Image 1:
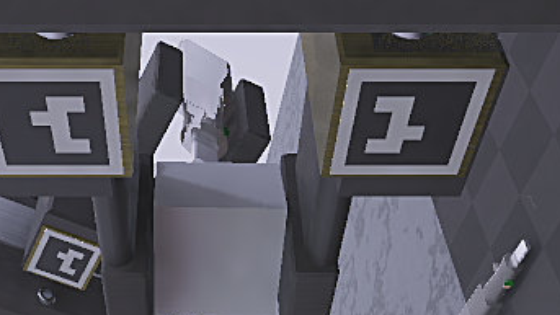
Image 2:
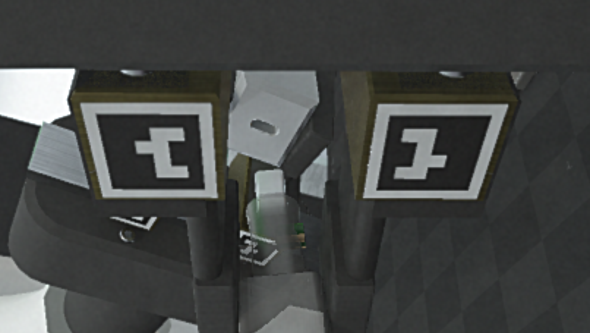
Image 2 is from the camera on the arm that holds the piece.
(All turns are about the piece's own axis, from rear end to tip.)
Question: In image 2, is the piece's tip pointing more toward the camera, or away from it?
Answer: Away

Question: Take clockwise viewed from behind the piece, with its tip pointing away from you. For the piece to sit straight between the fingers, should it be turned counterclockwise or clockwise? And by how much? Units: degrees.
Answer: Clockwise, 4.4°
